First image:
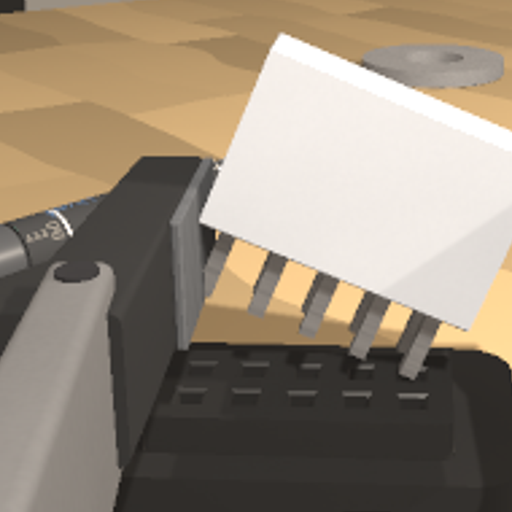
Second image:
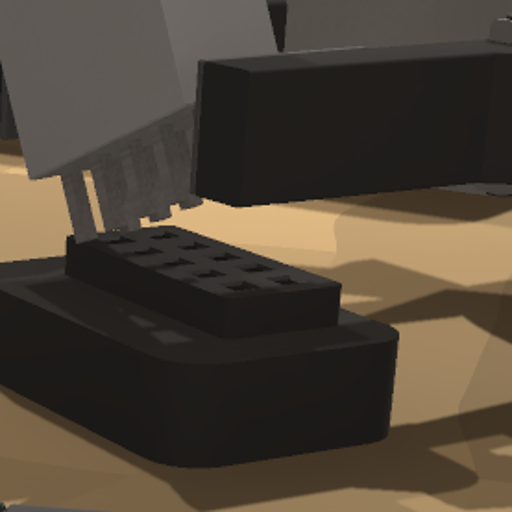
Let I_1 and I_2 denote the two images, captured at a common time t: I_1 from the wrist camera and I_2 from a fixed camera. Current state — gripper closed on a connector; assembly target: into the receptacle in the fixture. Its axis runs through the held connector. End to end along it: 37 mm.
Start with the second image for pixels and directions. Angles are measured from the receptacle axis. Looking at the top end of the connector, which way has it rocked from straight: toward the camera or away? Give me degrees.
Away from the camera, 17°
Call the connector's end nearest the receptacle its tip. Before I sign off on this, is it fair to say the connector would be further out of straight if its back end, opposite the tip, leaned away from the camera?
Yes
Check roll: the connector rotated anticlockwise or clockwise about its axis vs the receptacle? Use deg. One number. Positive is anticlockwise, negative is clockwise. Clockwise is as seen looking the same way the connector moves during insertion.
3
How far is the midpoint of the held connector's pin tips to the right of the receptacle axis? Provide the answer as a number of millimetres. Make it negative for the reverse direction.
-5
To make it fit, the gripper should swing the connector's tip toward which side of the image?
Left
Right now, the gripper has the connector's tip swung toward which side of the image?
Right
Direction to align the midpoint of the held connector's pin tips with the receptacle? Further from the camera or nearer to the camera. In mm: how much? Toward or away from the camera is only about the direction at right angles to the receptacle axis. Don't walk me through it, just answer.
Further, 3 mm
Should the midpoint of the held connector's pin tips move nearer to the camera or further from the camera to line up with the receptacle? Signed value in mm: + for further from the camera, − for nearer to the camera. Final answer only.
3
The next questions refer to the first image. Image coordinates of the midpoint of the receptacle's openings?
[303, 384]
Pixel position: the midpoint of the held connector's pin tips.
[307, 322]
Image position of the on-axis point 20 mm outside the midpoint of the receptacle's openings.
[301, 257]
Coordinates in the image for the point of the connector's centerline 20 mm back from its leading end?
[360, 203]
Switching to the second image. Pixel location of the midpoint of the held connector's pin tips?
[169, 211]
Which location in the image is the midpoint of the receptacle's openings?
[198, 259]
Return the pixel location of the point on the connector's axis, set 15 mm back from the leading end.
[145, 108]
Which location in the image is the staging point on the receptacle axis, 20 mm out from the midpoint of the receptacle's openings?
[207, 119]
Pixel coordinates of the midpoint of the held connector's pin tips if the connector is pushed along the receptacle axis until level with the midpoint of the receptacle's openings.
[166, 262]
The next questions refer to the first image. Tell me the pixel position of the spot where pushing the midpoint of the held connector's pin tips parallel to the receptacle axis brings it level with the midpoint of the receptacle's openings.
[308, 366]
